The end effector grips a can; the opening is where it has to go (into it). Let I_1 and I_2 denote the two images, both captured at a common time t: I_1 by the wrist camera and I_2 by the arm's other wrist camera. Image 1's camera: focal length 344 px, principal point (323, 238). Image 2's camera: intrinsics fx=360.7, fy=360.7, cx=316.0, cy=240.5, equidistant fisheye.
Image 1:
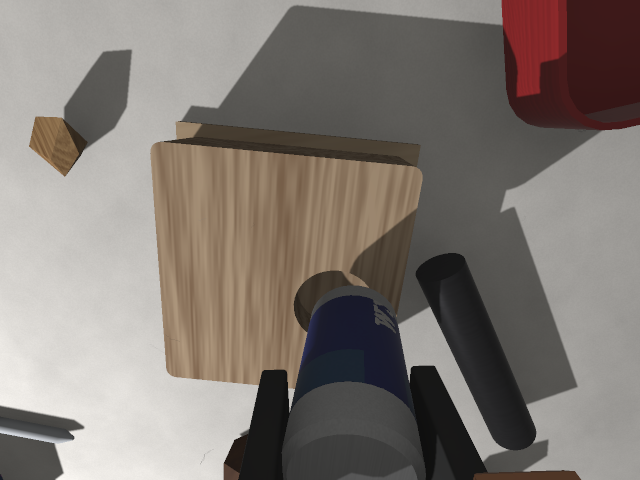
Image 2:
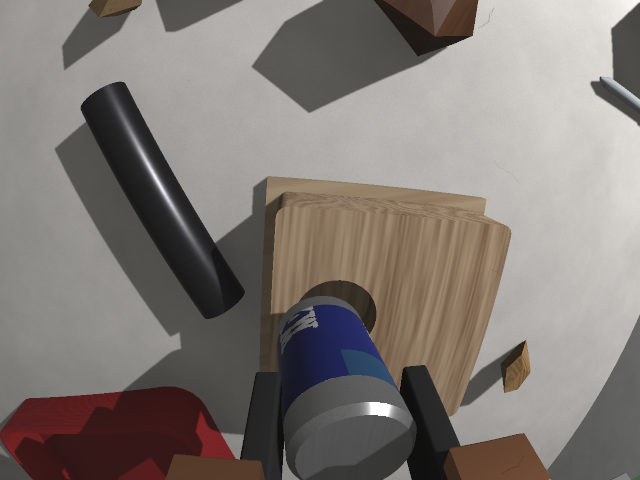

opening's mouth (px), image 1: (334, 307)
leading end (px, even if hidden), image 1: (353, 320)
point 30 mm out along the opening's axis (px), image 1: (333, 355)
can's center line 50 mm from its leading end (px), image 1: (351, 438)
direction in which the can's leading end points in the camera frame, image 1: [0.09, -0.35, 0.93]
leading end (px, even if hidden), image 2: (319, 332)
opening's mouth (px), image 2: (335, 318)
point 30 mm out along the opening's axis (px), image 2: (347, 362)
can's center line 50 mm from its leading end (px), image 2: (346, 427)
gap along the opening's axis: 9.7 mm
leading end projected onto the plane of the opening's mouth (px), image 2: (317, 320)
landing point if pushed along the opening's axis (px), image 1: (352, 307)
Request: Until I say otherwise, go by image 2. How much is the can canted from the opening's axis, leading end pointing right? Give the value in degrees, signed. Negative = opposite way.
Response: -3
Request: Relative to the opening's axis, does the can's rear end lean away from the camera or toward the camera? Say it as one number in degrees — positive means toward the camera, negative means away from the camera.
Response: 1
